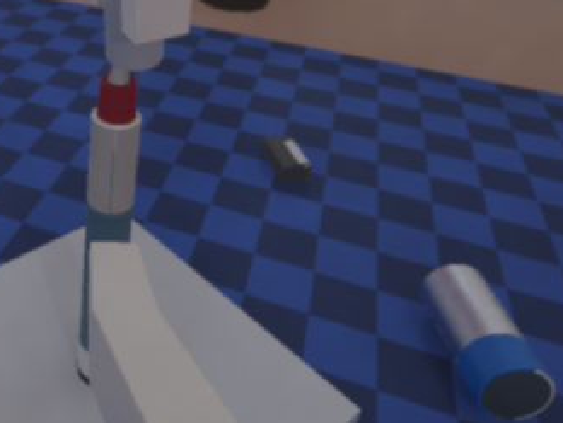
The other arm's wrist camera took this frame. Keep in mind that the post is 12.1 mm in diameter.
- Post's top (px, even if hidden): (120, 56)
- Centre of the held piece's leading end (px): (134, 54)
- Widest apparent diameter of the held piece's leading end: 57 px
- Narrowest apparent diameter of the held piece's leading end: 34 px
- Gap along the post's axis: 1.8 mm
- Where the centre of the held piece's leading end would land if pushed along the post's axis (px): (134, 60)

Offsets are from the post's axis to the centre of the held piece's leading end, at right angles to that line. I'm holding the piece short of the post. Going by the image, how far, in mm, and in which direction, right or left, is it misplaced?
4.0 mm, right

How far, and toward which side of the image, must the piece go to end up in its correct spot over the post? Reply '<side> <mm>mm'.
left 4.0mm

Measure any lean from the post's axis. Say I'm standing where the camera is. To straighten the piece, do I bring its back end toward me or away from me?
Away

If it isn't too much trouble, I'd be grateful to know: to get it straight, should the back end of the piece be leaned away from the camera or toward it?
Away

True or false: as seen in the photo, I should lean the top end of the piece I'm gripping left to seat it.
False

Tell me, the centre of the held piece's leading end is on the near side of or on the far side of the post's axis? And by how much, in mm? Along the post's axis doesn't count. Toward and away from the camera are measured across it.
Near side, 1.7 mm
